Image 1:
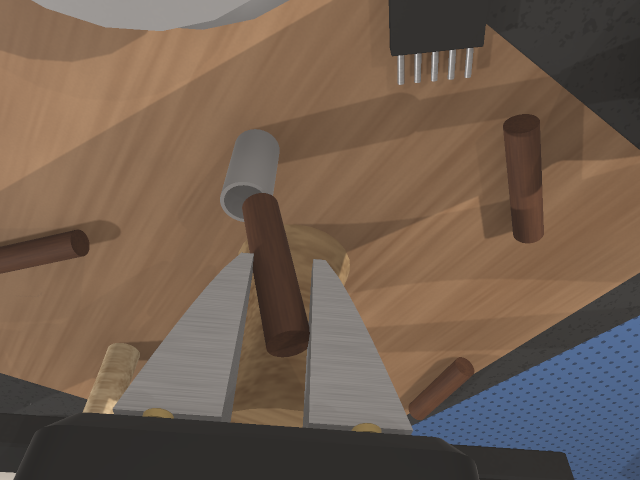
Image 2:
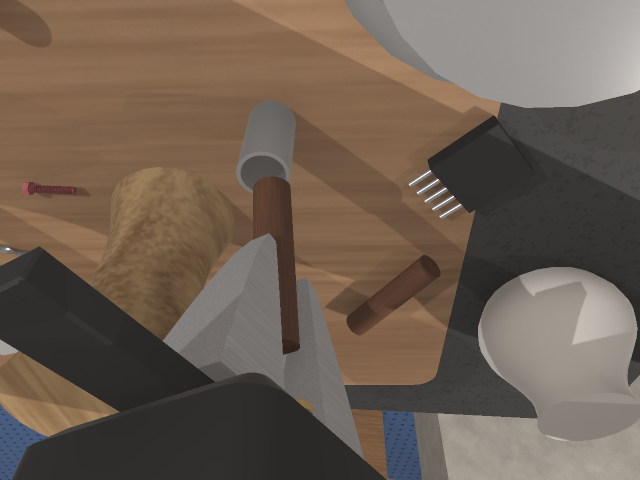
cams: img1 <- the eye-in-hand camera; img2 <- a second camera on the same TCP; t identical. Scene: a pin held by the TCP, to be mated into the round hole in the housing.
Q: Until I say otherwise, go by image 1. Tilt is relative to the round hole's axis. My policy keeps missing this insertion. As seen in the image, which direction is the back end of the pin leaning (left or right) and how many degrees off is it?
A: Right, 14 degrees
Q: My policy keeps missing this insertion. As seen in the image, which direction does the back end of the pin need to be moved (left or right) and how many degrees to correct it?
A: Left, 14 degrees
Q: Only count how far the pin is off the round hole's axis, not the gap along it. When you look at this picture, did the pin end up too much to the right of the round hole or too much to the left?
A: right
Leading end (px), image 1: [260, 207]
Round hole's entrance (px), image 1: [245, 202]
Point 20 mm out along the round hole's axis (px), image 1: [236, 247]
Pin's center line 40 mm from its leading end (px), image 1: [282, 311]
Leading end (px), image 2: [271, 188]
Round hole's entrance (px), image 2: [263, 174]
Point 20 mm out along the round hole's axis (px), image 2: [255, 218]
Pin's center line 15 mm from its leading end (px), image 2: [273, 230]
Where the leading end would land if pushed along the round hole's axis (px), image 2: [272, 185]
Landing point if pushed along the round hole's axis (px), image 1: [260, 203]
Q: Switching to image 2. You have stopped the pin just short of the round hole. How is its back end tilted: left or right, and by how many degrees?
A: Right, 8°
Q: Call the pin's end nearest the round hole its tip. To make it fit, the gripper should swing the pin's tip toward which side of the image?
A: Right
